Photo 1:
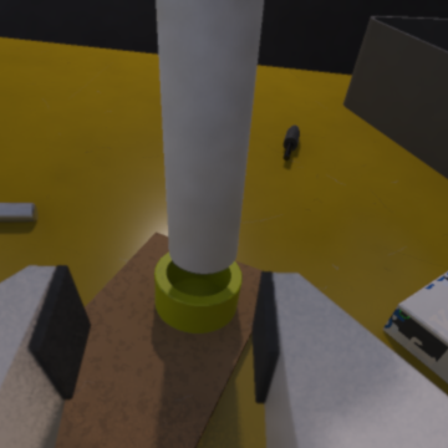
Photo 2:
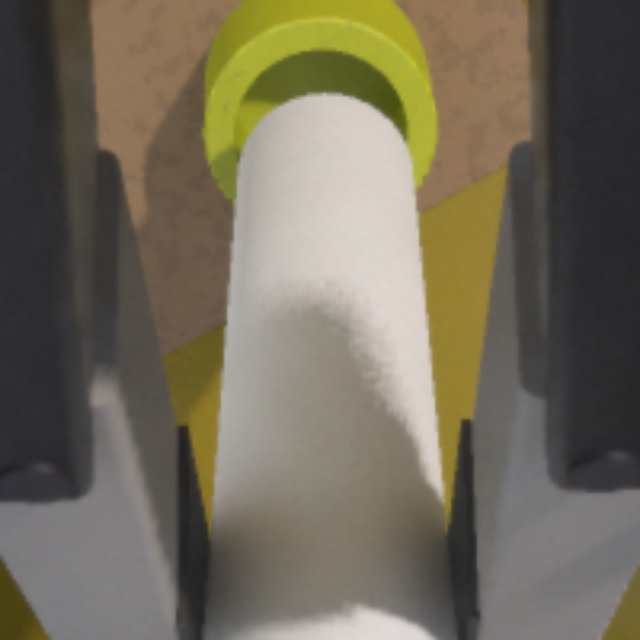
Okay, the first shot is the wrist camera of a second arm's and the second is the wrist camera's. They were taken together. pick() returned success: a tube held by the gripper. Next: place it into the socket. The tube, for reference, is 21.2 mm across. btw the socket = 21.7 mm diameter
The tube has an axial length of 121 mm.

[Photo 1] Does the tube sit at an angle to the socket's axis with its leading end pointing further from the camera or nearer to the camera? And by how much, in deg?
1° nearer

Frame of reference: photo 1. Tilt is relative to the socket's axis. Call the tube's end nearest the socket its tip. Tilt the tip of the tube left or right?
Left

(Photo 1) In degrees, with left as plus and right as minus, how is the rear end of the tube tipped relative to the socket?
+3°

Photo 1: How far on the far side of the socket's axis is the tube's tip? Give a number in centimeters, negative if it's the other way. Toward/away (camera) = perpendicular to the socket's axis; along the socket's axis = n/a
-0.06

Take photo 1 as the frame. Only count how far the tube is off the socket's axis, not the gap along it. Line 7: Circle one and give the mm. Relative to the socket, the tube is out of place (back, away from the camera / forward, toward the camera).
Forward, toward the camera, 0.6 mm
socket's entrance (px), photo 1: (199, 272)
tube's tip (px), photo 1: (203, 250)
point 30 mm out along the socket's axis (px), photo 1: (206, 193)
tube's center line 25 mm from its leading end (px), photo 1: (205, 177)
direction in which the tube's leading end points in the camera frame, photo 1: [-0.06, 0.70, 0.71]
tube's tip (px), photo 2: (325, 180)
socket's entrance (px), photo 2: (321, 135)
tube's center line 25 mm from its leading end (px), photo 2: (326, 276)
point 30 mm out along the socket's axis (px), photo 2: (331, 255)
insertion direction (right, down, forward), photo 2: [-0.05, -0.70, 0.72]
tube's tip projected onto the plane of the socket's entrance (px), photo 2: (322, 142)
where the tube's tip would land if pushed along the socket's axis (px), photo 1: (200, 274)

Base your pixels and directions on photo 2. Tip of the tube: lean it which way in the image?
Left

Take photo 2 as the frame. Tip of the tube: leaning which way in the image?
Right
